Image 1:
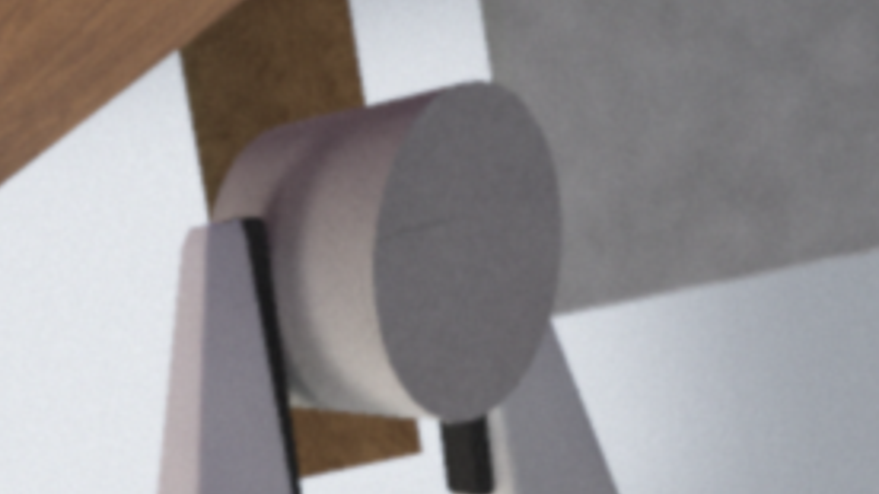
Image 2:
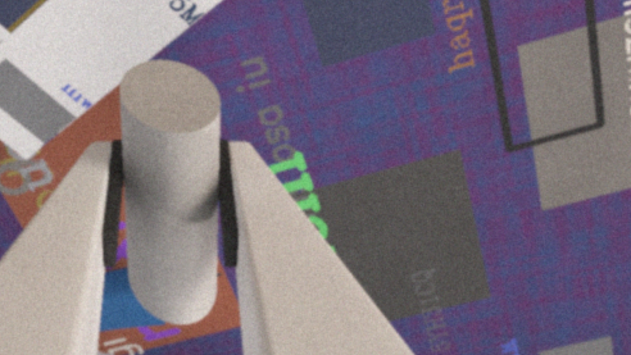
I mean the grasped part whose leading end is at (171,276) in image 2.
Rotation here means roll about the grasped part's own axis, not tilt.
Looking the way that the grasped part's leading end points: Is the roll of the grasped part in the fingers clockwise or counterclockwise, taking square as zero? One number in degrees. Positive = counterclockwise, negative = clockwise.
13

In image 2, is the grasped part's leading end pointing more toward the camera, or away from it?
Away
